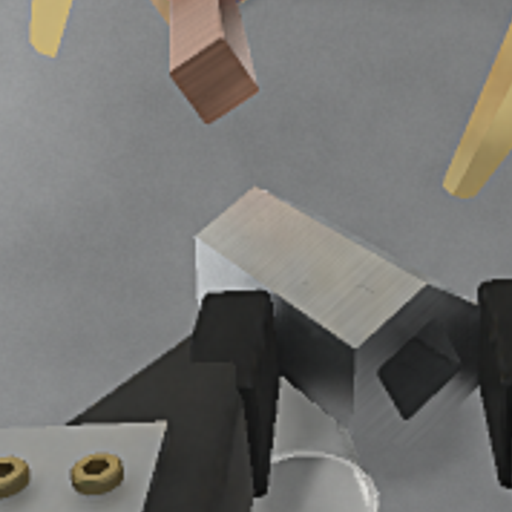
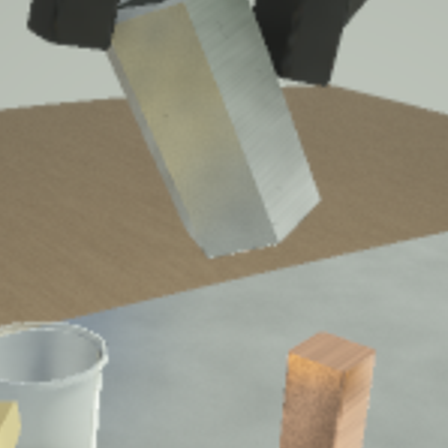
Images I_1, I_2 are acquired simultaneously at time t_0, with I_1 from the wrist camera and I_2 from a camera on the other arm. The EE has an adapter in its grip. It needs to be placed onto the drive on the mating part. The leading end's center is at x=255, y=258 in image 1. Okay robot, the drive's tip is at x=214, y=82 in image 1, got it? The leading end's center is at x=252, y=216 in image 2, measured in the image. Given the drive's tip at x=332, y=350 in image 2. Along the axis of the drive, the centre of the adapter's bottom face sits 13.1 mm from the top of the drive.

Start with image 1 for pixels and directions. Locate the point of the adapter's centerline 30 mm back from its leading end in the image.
x=378, y=341

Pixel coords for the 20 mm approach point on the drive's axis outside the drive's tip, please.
x=220, y=130

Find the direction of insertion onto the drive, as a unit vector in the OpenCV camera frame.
[-0.15, -0.52, 0.84]

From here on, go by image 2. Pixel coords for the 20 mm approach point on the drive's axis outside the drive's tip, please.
x=348, y=215

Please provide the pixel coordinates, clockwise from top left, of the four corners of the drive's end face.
x=286, y=351, x=321, y=330, x=377, y=350, x=345, y=372

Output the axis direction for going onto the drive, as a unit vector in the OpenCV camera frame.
[-0.07, 0.90, 0.44]

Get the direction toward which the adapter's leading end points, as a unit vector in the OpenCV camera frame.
[0.32, 0.73, 0.60]

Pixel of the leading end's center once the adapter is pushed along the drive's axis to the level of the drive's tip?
x=246, y=295

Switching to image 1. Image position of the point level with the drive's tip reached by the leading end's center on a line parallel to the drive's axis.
x=249, y=219

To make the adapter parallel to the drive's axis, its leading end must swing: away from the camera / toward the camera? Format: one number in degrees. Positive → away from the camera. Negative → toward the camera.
-0.8

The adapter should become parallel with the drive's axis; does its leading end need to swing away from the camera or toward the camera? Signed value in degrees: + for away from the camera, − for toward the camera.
-0.8

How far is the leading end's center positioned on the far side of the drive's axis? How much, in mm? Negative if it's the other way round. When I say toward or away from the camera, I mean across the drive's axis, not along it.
22.2

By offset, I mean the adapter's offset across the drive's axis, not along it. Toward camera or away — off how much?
22.2 mm away from the camera.

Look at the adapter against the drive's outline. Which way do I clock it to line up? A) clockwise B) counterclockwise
B

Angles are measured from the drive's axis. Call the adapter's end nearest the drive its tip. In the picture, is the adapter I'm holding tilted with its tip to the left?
Yes

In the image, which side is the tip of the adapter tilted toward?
Left

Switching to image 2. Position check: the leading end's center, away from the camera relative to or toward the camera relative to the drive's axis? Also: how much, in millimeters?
Away, 17.7 mm
